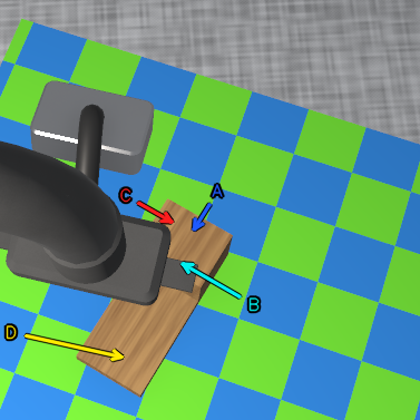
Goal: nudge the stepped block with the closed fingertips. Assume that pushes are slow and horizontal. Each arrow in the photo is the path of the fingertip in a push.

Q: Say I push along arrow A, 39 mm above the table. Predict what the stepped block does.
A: It slides along with almost no turn.
